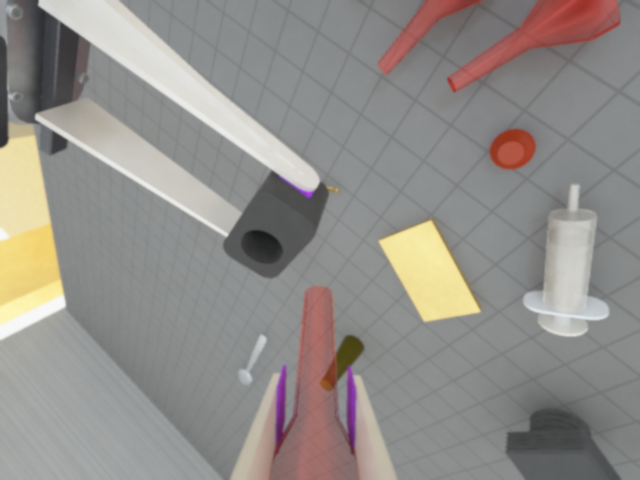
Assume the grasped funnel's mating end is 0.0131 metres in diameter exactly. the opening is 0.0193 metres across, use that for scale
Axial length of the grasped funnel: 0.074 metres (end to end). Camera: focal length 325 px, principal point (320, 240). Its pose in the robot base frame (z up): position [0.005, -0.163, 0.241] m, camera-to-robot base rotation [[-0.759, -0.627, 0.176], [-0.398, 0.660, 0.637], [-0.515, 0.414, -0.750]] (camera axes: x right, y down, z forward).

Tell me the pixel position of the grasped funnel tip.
(318, 293)

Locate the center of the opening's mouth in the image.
(261, 247)

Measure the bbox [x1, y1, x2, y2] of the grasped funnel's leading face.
[304, 285, 332, 301]

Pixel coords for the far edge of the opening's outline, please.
(257, 261)

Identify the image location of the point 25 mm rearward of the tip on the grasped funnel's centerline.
(317, 360)

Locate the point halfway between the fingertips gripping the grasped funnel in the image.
(316, 393)

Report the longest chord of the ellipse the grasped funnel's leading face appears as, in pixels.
28

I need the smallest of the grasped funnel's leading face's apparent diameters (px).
16

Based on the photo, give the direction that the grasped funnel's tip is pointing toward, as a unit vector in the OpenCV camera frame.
[0.02, -0.74, 0.68]

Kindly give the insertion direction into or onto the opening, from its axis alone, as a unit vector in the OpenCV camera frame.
[0.20, -0.61, 0.76]

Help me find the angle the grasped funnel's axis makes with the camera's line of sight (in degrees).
57

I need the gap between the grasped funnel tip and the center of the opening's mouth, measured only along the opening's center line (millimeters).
21.6

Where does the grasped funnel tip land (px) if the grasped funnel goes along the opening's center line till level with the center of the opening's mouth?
(329, 255)

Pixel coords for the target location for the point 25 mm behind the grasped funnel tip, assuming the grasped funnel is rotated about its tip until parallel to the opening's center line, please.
(302, 353)

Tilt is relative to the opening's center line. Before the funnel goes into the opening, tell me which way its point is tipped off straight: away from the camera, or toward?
Toward

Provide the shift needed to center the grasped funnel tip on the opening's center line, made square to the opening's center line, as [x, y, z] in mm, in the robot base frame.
[25.2, 12.6, 9.9]

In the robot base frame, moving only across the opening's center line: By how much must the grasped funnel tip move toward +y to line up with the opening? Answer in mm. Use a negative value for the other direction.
12.6

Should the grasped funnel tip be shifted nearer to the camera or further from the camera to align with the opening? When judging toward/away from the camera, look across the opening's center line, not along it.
Further

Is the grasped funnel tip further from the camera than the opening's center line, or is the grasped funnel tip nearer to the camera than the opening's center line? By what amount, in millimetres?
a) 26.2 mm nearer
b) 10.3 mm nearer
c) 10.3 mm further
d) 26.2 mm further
b

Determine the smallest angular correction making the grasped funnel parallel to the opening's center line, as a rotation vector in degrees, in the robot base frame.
[3, 13, 1]

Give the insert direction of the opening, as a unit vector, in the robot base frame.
[0.37, 0.00, -0.93]

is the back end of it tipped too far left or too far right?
right

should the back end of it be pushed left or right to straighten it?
left
